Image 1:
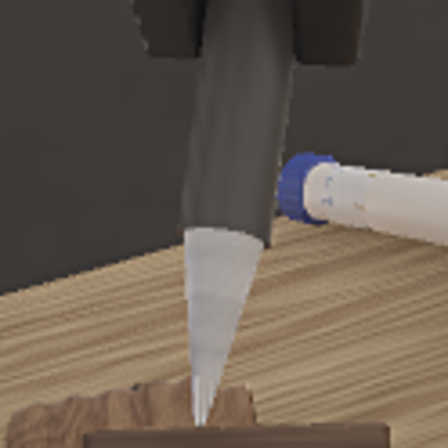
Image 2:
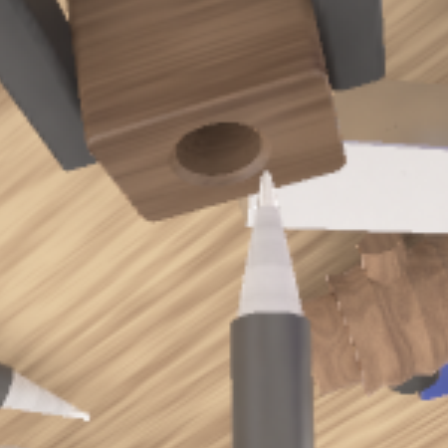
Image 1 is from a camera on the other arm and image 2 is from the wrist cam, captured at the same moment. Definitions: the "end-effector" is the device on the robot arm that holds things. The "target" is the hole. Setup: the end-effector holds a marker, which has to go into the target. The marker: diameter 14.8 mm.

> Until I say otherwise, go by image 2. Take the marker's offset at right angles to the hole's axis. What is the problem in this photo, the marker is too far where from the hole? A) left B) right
B
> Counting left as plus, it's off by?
-7.7 mm
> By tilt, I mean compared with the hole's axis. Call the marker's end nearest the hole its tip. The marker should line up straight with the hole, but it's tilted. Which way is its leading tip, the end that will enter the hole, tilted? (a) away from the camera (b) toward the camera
b
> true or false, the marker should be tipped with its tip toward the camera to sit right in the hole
false
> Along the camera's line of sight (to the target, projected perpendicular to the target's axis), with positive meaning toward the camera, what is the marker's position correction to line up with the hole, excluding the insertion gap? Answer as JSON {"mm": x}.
{"mm": 7.4}
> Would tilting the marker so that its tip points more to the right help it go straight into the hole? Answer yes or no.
no
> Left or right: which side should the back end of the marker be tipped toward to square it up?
Right
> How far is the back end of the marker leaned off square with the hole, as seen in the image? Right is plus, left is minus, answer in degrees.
-9°
